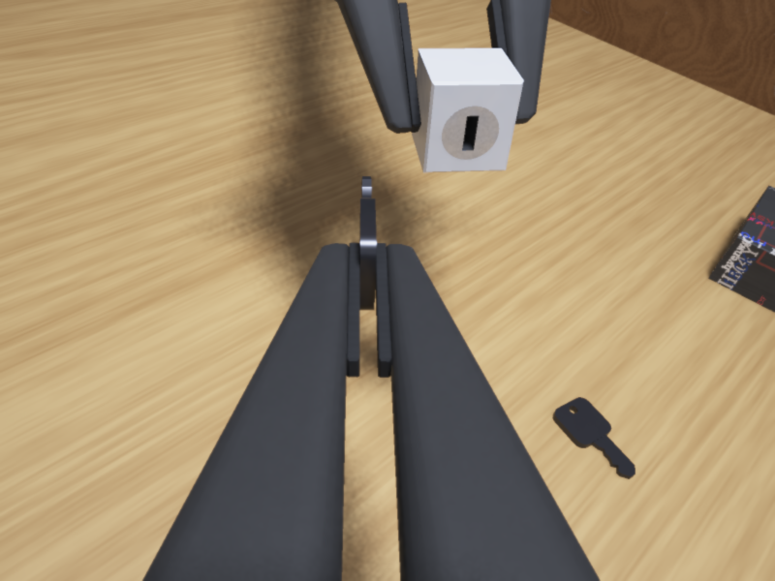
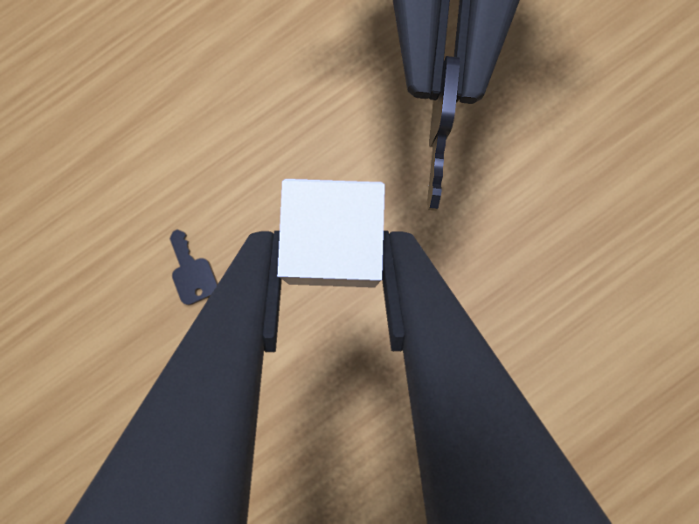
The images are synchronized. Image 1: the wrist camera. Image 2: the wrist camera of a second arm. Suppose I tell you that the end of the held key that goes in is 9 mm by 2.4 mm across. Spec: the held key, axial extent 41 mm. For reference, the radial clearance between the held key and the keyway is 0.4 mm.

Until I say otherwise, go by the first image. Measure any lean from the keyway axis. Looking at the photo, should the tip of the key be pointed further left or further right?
It should be pointed further left.

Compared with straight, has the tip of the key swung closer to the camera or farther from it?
farther

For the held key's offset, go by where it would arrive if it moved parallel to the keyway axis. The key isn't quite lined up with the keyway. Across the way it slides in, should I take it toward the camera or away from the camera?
toward

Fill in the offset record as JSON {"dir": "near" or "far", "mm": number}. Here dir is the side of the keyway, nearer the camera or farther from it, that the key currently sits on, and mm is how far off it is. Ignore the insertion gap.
{"dir": "far", "mm": 5}

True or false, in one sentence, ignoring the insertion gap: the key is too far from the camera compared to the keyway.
True, it is too far from the camera.

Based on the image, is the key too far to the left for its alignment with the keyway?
Yes
